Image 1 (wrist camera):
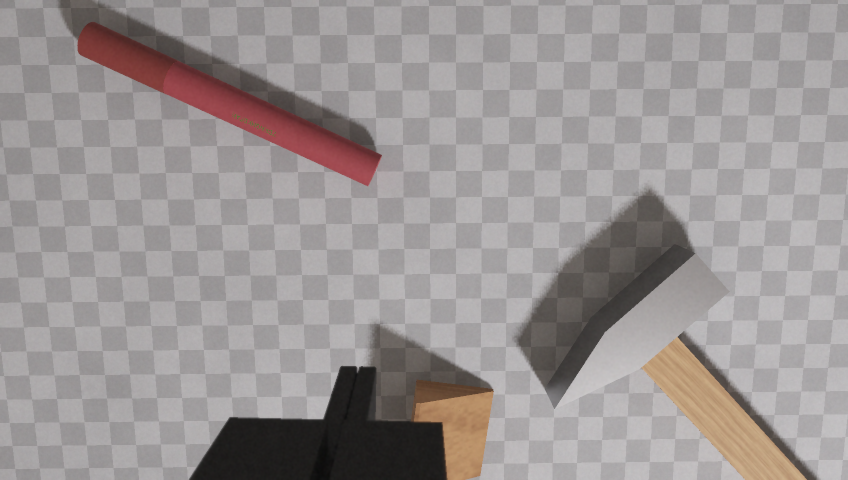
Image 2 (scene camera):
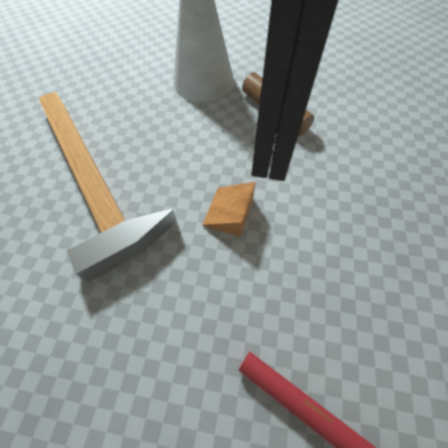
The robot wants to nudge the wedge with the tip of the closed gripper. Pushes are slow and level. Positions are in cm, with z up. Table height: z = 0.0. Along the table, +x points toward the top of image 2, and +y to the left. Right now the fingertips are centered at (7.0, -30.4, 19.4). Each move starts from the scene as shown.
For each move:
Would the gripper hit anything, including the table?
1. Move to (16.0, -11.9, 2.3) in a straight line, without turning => No.
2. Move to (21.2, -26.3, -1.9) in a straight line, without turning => Yes.
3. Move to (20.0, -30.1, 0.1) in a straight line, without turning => Yes.
